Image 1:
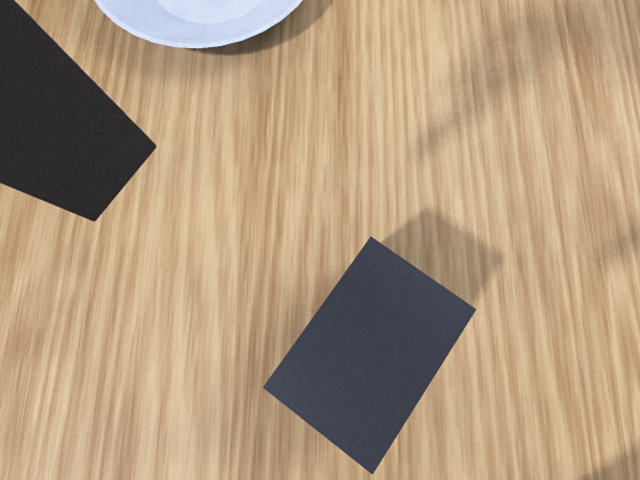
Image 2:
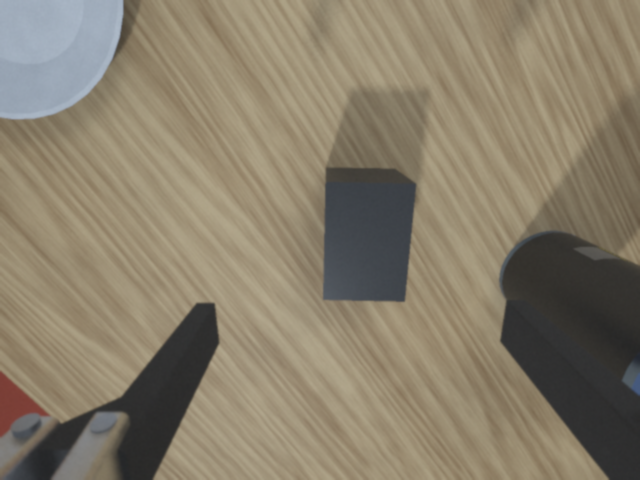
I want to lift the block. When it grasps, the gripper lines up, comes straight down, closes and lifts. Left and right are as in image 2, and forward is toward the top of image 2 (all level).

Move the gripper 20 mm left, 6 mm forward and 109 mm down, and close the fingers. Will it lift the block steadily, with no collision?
No.

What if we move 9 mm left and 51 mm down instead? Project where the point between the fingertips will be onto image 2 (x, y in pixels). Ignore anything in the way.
(331, 265)

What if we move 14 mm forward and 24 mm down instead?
(354, 258)

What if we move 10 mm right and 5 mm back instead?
(387, 334)
